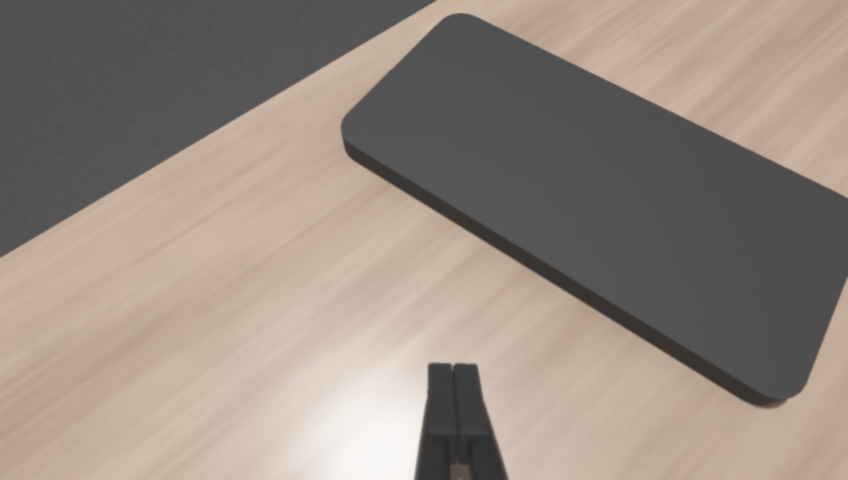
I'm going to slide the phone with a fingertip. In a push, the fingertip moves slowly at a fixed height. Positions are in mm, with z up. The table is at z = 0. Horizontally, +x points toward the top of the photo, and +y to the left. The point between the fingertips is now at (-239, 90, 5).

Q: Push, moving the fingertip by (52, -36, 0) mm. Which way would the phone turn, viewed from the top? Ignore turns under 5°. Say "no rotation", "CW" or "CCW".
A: no rotation

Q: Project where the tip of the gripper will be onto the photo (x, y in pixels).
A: (559, 213)
